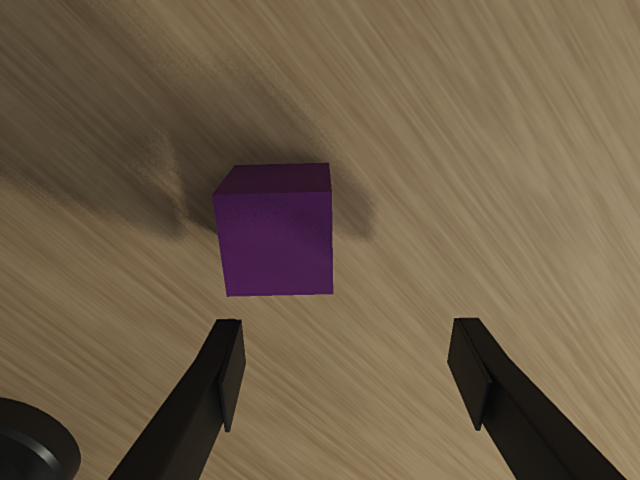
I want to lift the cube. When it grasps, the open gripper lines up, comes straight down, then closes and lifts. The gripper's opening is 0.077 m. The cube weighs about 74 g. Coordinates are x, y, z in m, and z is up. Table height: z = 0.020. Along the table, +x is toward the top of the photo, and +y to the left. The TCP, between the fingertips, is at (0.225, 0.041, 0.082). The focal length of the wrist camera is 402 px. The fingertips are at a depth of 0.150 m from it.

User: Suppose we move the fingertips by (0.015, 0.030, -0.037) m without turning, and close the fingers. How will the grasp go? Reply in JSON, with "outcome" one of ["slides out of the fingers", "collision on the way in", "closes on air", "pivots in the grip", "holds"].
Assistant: {"outcome": "holds"}

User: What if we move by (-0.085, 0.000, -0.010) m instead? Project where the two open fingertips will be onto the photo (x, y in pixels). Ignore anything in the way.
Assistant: (261, 469) and (420, 468)

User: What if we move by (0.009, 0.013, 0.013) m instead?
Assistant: (198, 345) and (427, 343)
